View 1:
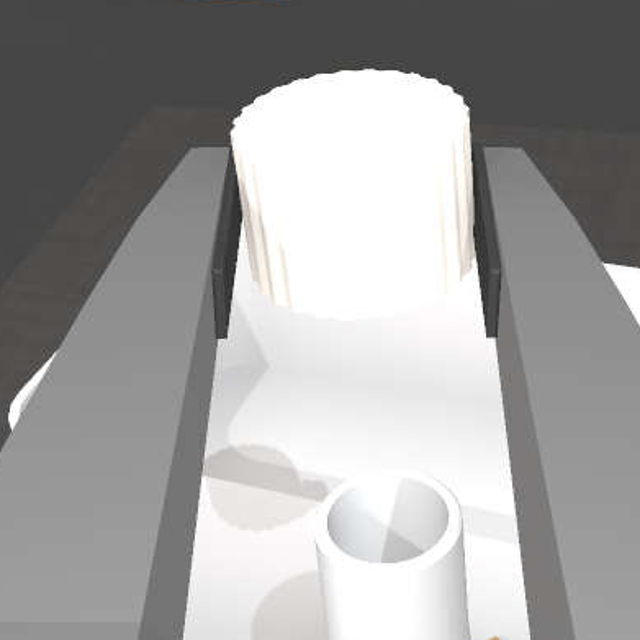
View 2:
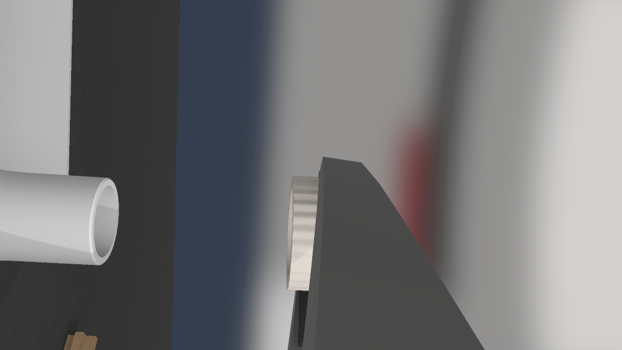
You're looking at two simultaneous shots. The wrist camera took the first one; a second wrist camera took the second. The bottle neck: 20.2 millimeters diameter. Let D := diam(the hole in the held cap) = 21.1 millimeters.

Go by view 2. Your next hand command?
It's lined up and straight, so guide it straight on.
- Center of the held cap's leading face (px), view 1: (363, 254)
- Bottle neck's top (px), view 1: (387, 518)
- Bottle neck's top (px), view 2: (106, 221)
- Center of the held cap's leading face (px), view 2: (289, 232)
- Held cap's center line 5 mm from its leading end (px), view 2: (310, 232)
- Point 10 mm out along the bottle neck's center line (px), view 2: (150, 223)
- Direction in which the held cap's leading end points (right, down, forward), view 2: [-1.00, -0.05, -0.08]
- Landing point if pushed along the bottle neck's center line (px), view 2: (106, 221)
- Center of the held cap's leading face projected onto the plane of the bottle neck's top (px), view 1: (387, 518)
